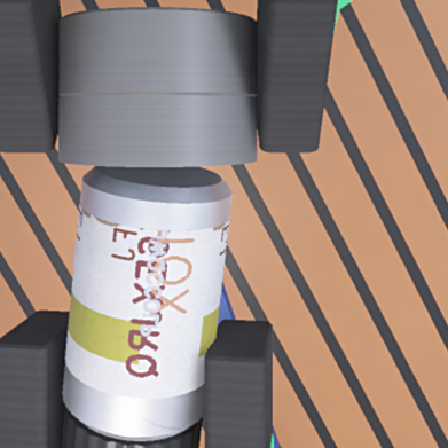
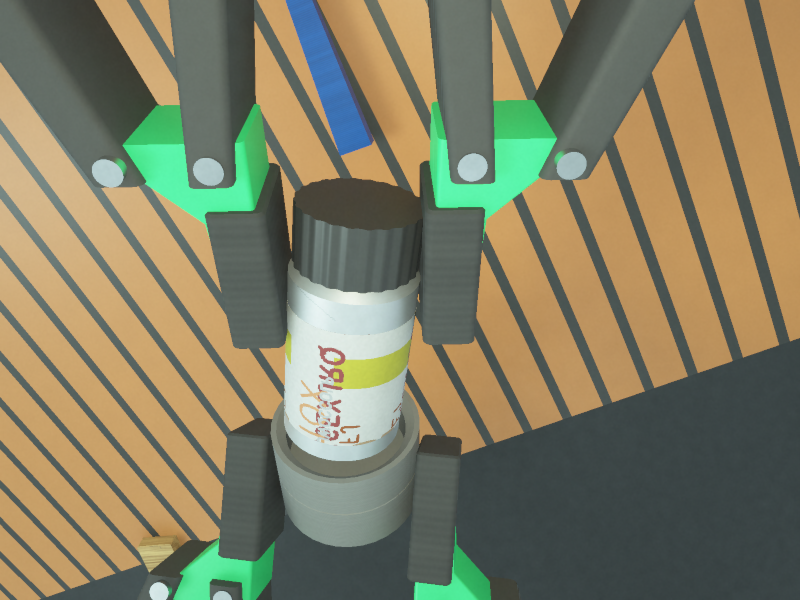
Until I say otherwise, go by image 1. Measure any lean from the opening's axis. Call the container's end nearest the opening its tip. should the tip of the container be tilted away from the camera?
yes
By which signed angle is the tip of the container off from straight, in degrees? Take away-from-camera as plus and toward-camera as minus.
-7°
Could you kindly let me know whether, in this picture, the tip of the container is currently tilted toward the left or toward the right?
The tip is tilted toward the right.
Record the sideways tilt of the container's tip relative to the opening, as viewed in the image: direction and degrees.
Right, 6°
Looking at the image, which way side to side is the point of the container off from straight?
Right
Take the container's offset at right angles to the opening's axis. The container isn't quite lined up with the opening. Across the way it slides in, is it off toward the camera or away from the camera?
toward
